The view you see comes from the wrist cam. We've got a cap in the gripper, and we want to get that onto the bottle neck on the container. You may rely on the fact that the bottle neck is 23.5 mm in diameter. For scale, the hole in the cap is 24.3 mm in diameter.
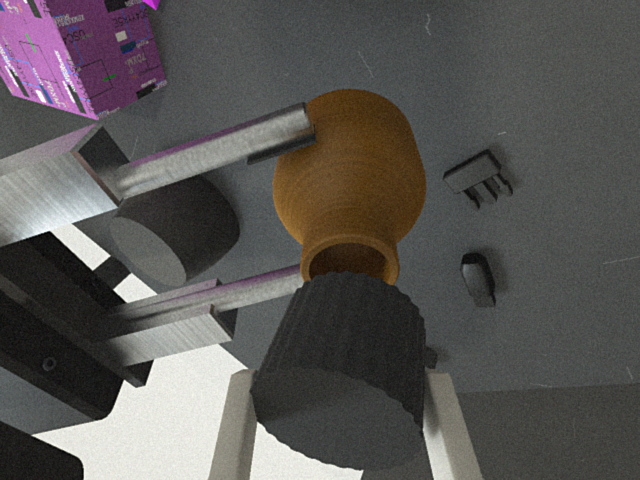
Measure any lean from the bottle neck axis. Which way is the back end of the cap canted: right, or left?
It's canted left.

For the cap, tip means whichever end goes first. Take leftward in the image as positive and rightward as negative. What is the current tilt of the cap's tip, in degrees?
-11°

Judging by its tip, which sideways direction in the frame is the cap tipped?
Right

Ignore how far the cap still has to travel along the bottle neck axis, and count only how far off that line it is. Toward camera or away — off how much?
2 mm away from the camera.

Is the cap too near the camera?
No

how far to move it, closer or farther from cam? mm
closer, 2 mm

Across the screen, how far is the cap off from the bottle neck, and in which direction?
1 mm to the right

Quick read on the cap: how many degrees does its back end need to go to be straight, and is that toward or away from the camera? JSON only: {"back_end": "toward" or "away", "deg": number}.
{"back_end": "away", "deg": 7}

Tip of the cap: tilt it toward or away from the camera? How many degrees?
Toward, 7°

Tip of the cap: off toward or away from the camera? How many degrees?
Away, 7°
